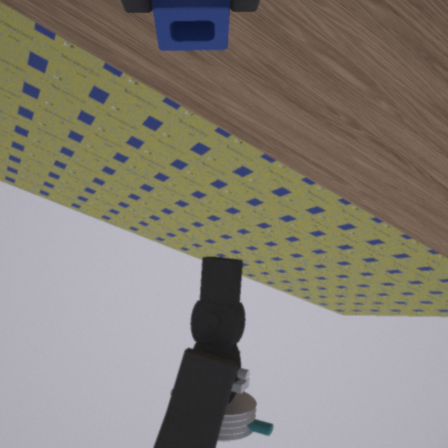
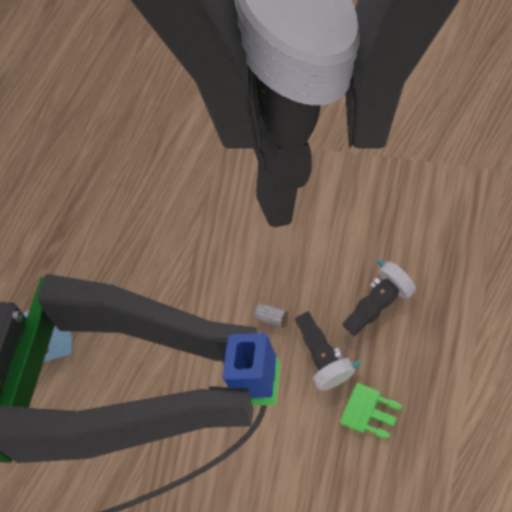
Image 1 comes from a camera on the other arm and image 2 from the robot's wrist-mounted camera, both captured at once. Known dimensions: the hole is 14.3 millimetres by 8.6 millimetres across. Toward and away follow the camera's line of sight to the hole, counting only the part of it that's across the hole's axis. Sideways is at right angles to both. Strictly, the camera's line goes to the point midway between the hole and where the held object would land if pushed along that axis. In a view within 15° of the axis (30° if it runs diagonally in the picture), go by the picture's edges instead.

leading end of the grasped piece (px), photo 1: (222, 258)
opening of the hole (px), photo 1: (192, 31)
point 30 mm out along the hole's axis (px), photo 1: (196, 114)
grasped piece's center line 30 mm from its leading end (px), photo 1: (217, 340)
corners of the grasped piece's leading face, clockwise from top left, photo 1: (201, 257), (210, 255), (243, 259), (235, 261)
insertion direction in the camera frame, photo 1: [-0.06, -0.97, 0.22]
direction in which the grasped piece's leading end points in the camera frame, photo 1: [0.07, -0.99, -0.12]
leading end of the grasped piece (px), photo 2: (273, 209)
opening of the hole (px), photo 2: (244, 355)
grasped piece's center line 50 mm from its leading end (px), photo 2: (293, 55)
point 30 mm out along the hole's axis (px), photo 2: (220, 309)
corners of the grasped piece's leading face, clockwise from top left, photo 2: (254, 194), (277, 190), (293, 224), (270, 228)
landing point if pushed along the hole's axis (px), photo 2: (314, 338)
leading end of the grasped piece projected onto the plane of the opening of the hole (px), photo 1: (213, 91)
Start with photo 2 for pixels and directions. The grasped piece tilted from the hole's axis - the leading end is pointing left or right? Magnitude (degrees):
left, 16°
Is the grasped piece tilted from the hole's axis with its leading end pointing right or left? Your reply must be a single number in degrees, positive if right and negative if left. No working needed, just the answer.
-16
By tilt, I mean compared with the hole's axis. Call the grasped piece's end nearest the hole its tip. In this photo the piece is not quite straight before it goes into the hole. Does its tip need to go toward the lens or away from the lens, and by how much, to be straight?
Toward the lens, 14°
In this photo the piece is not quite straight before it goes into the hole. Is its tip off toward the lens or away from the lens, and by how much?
Away from the lens, 14°
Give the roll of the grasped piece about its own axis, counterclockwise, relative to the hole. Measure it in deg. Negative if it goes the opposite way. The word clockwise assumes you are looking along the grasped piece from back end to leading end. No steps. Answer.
26
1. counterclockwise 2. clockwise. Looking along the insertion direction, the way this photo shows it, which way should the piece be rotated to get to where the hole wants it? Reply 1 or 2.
2
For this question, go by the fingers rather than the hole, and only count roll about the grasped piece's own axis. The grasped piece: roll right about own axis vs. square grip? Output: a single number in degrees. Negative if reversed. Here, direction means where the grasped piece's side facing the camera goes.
20
